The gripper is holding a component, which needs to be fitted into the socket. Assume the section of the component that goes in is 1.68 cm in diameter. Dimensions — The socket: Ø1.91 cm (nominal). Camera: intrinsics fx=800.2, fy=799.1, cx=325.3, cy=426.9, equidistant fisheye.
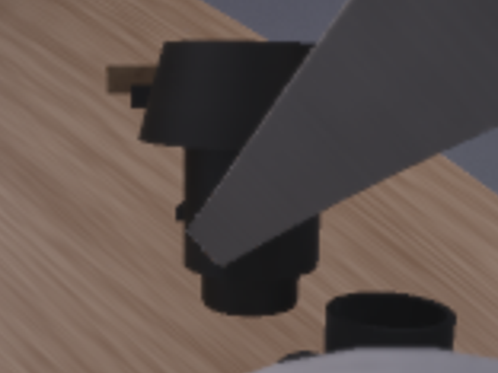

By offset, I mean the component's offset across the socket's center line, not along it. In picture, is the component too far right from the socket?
No
